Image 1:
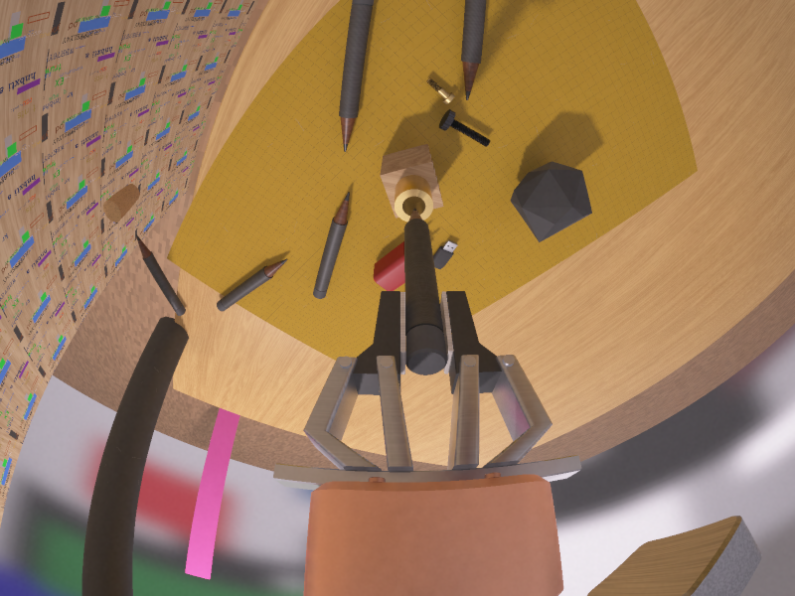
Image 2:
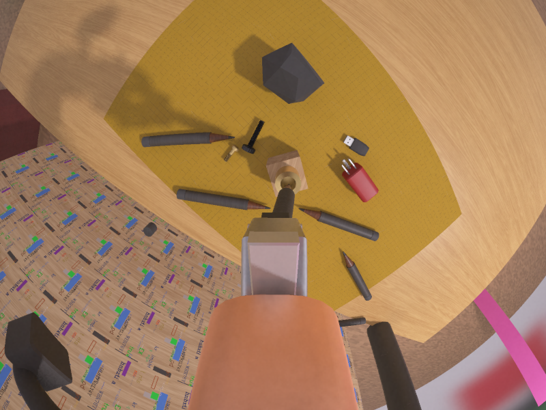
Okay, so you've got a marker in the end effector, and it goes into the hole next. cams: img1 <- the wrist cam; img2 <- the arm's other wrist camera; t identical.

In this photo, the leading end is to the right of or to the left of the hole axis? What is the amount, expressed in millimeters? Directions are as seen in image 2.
1 mm right
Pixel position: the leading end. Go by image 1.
[414, 208]
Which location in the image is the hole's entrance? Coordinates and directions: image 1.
[413, 206]
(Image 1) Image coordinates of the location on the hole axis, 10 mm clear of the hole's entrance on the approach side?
[414, 213]
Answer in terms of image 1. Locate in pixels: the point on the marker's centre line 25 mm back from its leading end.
[416, 223]
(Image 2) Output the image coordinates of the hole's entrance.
[288, 184]
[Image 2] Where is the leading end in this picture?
[288, 184]
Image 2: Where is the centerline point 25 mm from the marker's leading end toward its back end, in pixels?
[287, 192]
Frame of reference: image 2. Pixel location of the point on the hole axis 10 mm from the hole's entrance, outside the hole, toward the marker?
[288, 187]
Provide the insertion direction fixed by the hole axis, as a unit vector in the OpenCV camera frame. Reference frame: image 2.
[0.01, -0.40, 0.92]
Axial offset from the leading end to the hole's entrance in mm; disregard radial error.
3 mm
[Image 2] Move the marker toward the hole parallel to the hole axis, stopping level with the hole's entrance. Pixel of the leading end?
[288, 183]
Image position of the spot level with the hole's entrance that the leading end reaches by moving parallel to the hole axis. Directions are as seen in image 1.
[414, 207]
